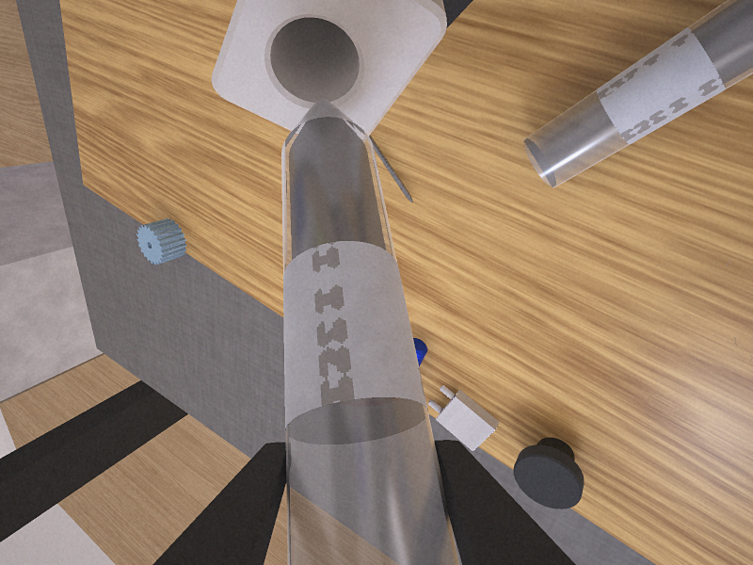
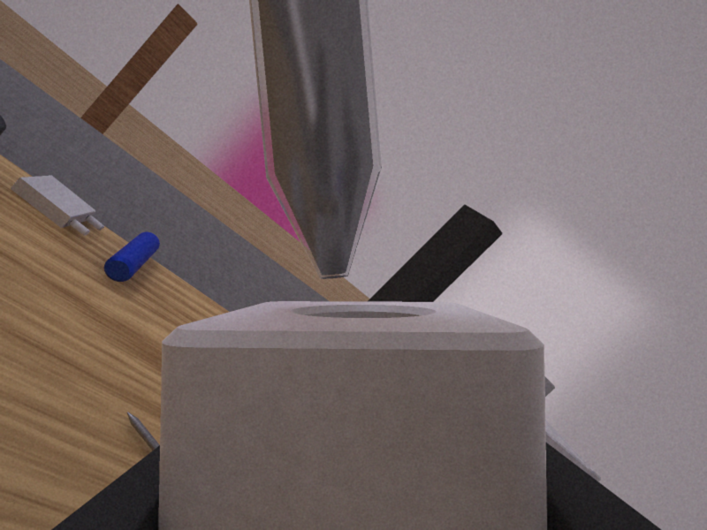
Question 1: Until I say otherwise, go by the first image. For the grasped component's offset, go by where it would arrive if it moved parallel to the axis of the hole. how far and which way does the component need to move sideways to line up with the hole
3.7 mm left

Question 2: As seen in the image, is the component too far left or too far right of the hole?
Too far right

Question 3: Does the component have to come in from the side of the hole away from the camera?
Yes

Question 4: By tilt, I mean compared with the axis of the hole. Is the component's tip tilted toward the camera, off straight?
No.

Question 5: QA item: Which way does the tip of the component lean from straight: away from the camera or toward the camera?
The tip leans 3° away from the camera.

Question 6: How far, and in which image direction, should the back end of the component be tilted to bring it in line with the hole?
6° to the left

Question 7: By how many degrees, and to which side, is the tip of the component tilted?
6° to the left
